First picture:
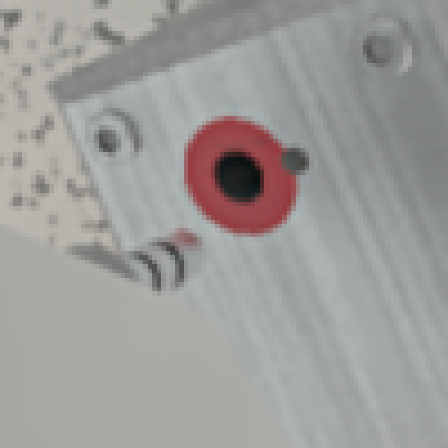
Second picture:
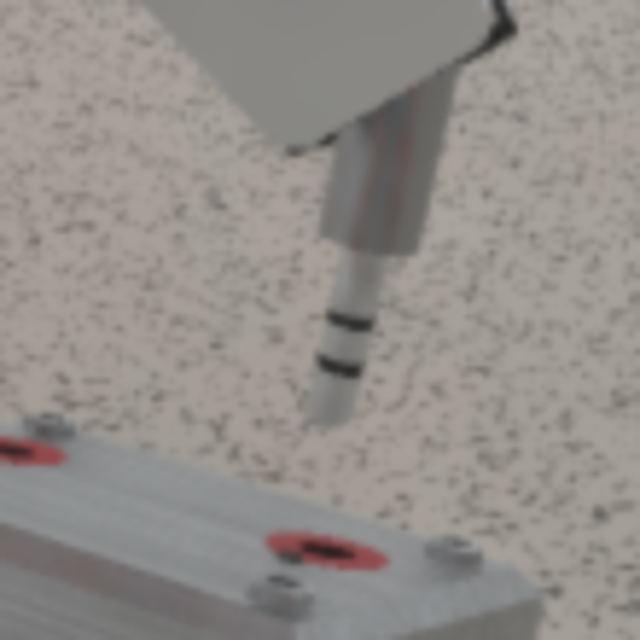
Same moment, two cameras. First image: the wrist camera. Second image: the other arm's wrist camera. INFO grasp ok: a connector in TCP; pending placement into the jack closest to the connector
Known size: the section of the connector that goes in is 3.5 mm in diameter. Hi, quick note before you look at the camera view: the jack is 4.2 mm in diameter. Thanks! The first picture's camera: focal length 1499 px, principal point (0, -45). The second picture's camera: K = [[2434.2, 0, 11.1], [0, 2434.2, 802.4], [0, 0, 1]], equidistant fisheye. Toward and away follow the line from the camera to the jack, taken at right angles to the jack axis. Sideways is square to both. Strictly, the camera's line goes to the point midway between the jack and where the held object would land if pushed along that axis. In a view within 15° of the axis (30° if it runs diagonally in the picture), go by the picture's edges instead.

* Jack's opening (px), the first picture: (239, 176)
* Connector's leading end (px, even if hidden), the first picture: (185, 252)
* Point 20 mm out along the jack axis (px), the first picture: (107, 277)
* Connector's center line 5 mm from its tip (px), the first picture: (155, 269)
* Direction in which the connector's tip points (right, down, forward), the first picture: [0.52, -0.05, 0.86]
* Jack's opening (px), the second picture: (326, 551)
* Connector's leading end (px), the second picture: (327, 421)
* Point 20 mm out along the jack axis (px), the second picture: (371, 281)
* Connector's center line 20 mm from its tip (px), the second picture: (385, 159)
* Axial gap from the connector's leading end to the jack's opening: 9.1 mm
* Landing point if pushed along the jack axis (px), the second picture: (307, 541)
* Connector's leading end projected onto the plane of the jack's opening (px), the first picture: (239, 208)
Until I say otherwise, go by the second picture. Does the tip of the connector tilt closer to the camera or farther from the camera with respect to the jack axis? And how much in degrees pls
Farther, 8.2 deg
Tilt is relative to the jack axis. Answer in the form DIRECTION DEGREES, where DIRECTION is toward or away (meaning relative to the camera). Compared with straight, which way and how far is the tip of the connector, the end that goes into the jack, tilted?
away 8.2
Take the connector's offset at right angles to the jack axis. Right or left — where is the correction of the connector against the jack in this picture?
Right
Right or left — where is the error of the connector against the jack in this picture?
Left
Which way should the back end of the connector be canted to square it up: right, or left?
It should be canted left.
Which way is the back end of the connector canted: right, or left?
It's canted right.
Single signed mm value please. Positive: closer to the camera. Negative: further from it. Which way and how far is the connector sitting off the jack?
-2.0
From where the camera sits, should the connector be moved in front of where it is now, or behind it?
in front
